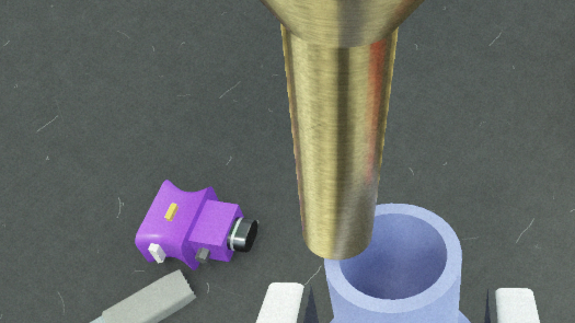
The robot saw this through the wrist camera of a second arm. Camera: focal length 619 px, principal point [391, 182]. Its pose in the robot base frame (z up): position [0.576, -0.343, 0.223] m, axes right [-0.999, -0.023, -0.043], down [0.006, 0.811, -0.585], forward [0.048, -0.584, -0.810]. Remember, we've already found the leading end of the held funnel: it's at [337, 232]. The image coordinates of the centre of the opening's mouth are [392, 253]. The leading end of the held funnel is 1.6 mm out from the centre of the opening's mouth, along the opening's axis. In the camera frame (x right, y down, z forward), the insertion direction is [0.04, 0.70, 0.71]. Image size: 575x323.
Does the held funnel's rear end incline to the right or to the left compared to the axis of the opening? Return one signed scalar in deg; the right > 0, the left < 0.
6
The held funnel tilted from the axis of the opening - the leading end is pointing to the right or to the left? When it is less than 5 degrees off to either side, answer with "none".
left
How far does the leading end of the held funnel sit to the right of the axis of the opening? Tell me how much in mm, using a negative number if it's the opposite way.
-7
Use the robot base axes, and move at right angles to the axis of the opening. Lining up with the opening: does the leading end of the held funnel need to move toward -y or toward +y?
+y
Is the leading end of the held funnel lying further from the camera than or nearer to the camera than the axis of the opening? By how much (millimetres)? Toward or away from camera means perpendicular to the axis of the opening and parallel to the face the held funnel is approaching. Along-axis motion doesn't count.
further, 4 mm
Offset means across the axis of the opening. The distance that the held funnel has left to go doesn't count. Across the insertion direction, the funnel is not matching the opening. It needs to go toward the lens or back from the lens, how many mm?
Toward the lens, 4 mm.
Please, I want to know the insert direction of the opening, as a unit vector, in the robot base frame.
[0.00, 0.15, -0.99]
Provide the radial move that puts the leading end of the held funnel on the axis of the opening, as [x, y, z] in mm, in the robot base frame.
[-7.8, 2.5, 0.4]
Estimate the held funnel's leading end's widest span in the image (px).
69 px
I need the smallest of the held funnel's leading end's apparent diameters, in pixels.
52 px
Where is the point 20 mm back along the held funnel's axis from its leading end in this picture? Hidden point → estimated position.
[339, 123]
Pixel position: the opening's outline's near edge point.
[399, 299]
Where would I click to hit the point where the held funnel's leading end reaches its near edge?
[339, 259]
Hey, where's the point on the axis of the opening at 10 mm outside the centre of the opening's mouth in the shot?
[389, 205]
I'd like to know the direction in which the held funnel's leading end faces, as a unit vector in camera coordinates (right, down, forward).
[-0.07, 0.71, 0.70]
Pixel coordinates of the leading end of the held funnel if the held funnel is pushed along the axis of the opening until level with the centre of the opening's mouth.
[339, 239]
